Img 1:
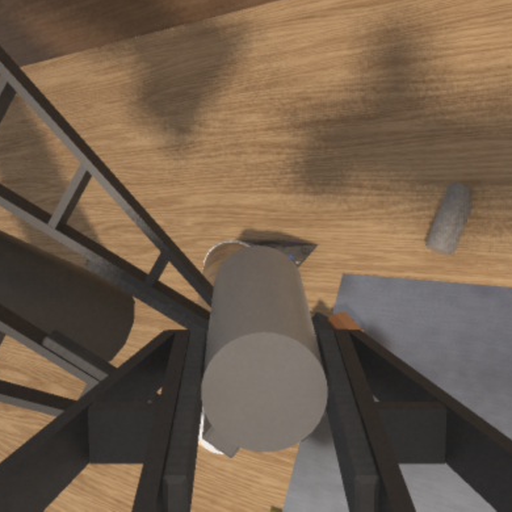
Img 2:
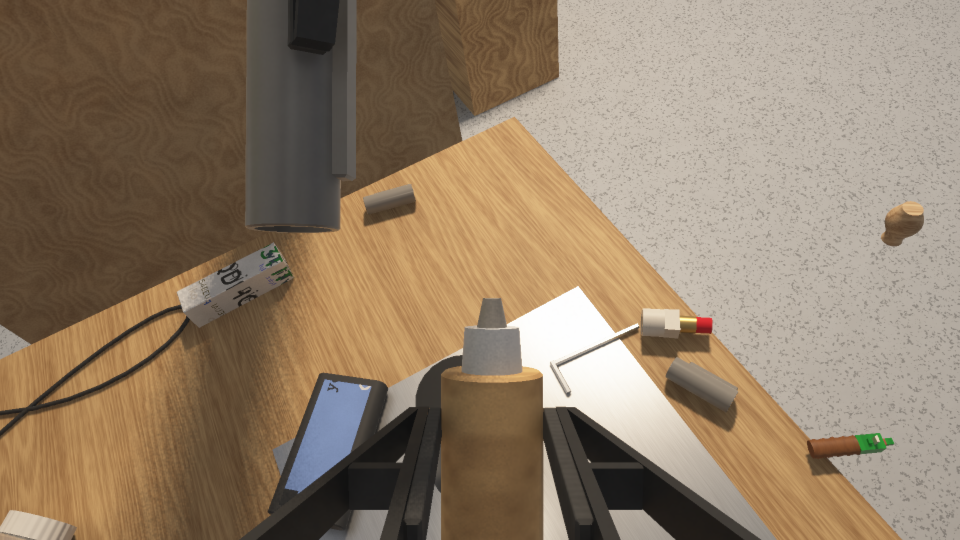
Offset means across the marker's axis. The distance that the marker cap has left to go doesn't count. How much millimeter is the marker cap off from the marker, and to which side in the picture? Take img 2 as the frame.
34.2 mm to the left

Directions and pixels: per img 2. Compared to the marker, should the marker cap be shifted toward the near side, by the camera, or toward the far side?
Toward the far side, 6.4 mm.

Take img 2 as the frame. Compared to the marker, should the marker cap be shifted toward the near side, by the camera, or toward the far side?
Toward the far side, 6.4 mm.
